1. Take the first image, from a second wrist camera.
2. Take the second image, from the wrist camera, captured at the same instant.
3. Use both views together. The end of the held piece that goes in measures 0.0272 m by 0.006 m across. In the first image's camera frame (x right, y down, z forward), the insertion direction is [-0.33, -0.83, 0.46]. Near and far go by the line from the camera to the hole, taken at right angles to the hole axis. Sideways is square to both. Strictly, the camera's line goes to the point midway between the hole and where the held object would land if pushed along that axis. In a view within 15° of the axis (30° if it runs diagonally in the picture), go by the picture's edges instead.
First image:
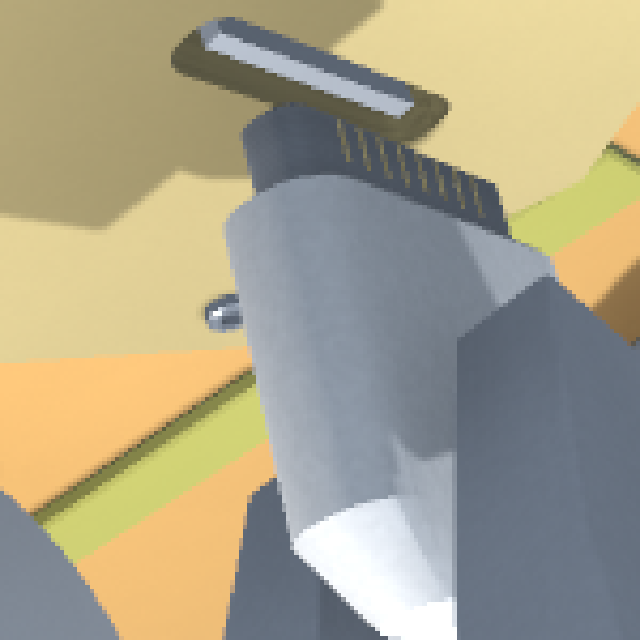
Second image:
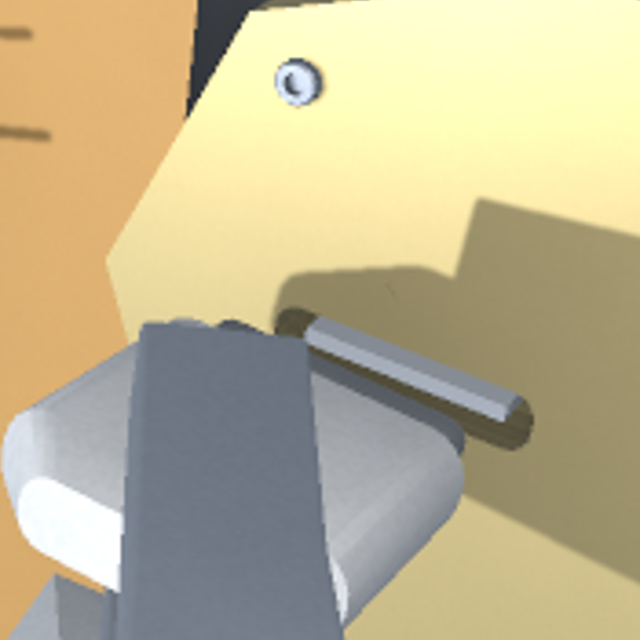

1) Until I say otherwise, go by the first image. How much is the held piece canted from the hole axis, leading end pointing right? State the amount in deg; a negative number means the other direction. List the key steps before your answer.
Leading end at [375, 162]
20 mm back along its center line: [435, 397]
If it were straight, that would be at [461, 381]
The difference has a component of 29.5 px left
At about 13.77 px/mm, that's 29.5 / 13.77 = 2.1 mm
Its back end leans asin(2.1 / 20) = 6° that way, so its leading end points right
Answer: 6

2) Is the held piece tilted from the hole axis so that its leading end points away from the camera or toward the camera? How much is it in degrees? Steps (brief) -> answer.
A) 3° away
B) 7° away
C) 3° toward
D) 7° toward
Leading end at [375, 162]
20 mm back along its center line: [435, 397]
If it were straight, that would be at [461, 381]
The difference has a component of 7.1 px away from the camera
At about 5.91 px/mm, that's 7.1 / 5.91 = 1.2 mm
Its back end leans asin(1.2 / 20) = 3° that way, so its leading end points toward the camera
Answer: C

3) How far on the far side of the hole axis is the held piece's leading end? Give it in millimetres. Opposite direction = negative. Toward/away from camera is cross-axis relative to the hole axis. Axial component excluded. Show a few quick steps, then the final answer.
The first image: leading end at [375, 162], hole at [317, 85]
The second image: leading end at [335, 393], hole at [399, 377]
Let g be the gap along the axis, d the offset away from the first image's camera, and s the offset to the right in the first image
s ≈ 2.1 mm
In the first image it looks 7.0 mm out along the axis: 0.83 g + 0.56 d = 7.0
In the second image it looks -3.3 mm across the axis (right is positive): -1.0 d - 0.09 s = -3.3
Solving: g = 6.3 mm, d = 3.1 mm
Answer: 3.1

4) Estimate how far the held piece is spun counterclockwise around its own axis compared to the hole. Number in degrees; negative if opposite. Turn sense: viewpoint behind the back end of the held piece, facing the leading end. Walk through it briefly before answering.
Across its leading end, its midline runs from [346, 179] to [405, 144]
Matched to the hole, that would run from [348, 180] to [404, 143]
So it's rolled about 3° clockwise
Answer: -3
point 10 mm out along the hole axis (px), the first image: [357, 190]
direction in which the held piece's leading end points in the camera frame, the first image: [-0.24, -0.88, 0.40]
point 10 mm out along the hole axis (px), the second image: [353, 424]
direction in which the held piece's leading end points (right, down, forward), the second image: [0.48, -0.33, 0.81]
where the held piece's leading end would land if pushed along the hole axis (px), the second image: [365, 364]
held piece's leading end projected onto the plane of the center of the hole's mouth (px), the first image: [350, 96]
